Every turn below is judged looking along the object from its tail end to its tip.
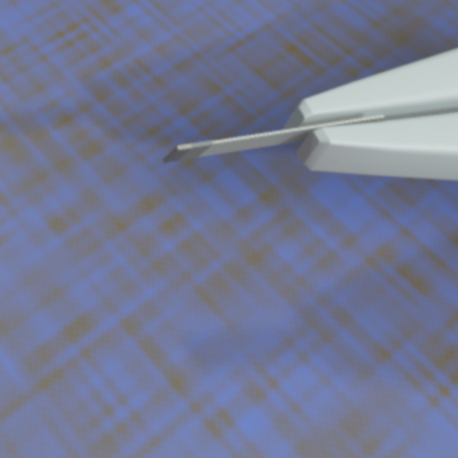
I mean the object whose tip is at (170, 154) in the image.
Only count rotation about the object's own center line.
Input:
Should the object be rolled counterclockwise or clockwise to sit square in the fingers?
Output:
Clockwise
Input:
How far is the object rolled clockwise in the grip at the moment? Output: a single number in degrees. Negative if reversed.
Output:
-18
